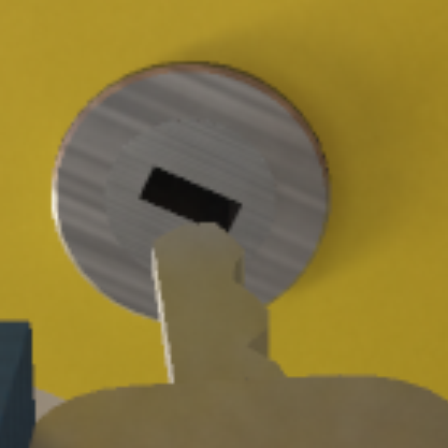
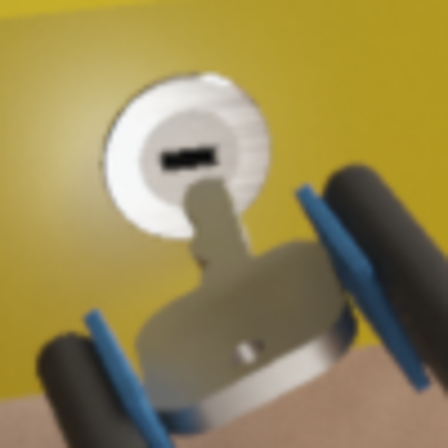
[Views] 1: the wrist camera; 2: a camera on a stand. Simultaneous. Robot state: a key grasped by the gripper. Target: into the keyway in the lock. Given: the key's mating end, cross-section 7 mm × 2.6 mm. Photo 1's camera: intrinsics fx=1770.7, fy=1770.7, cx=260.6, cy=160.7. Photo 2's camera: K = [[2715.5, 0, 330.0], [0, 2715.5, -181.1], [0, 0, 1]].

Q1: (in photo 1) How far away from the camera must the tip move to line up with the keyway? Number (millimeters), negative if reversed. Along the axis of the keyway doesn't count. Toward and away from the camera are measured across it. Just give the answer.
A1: 0

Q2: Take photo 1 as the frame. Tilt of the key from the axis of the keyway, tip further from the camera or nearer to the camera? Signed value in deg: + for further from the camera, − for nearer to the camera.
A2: +1

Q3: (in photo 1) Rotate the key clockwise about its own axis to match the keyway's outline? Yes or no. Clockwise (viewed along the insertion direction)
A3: Yes

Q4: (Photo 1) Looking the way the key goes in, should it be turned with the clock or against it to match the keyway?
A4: With it

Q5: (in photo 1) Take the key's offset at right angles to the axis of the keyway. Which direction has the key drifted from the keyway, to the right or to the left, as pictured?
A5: It has drifted to the right.

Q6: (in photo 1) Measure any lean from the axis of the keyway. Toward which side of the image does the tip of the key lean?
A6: Left

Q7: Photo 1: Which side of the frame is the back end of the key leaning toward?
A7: Right
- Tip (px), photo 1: (199, 240)
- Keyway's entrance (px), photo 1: (190, 200)
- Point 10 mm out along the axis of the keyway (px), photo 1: (184, 251)
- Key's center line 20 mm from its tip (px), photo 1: (227, 361)
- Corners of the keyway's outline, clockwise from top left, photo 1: (153, 165), (242, 203), (226, 236), (138, 197)
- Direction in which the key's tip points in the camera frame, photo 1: [-0.11, -0.33, 0.94]
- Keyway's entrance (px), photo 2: (189, 158)
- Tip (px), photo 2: (199, 189)
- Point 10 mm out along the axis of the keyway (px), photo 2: (208, 186)
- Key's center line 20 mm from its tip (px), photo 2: (222, 262)
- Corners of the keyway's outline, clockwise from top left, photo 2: (159, 151), (217, 143), (218, 166), (160, 173)
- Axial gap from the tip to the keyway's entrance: 9 mm
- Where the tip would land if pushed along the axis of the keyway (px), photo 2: (183, 165)
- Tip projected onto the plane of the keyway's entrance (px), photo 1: (204, 196)
